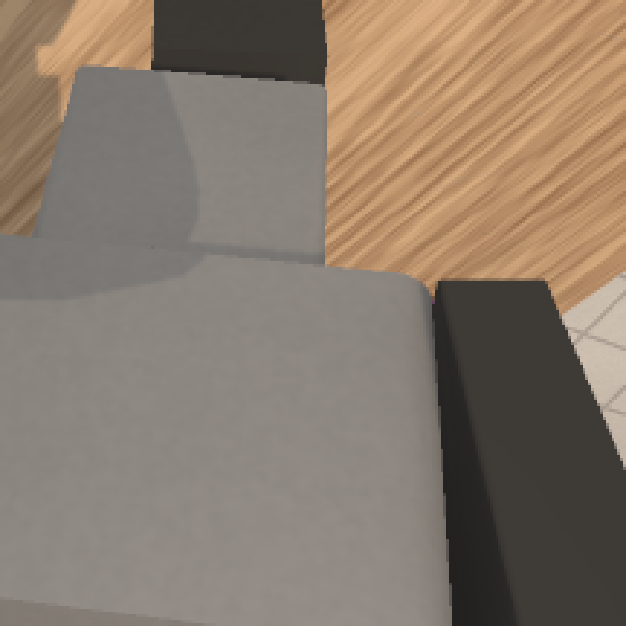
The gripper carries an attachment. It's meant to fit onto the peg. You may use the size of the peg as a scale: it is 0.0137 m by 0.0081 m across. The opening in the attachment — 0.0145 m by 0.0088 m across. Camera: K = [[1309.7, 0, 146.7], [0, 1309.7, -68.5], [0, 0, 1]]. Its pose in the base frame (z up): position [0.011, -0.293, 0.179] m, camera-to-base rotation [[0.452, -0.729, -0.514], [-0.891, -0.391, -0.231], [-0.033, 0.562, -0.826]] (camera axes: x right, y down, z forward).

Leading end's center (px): (199, 137)
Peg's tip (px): (236, 90)
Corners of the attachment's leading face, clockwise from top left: (76, 61), (329, 82), (316, 209), (81, 187)
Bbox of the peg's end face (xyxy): [148, 47, 328, 132]
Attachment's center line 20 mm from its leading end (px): (169, 350)

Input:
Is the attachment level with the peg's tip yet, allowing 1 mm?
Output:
No
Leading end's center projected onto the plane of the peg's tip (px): (199, 91)

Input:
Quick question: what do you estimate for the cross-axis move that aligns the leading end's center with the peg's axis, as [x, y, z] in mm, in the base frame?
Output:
[1.4, -2.6, 0.0]

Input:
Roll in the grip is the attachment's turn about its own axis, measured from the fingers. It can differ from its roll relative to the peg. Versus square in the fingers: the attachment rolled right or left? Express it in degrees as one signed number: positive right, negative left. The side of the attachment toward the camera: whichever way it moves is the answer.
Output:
0.0

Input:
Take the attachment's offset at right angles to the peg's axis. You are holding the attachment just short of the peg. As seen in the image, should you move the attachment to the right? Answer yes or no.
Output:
Yes

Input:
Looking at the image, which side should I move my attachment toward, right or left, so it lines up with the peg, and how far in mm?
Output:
Right, 2.9 mm

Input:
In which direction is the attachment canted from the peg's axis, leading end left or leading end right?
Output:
Right

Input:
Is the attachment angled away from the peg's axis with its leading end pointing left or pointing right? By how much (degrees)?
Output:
5.5° right

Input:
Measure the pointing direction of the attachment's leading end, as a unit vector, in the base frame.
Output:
[0.04, -0.09, -1.00]

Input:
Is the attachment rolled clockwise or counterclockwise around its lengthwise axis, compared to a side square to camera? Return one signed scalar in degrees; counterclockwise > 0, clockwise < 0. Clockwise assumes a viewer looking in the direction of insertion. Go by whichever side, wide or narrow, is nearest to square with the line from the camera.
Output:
4.6
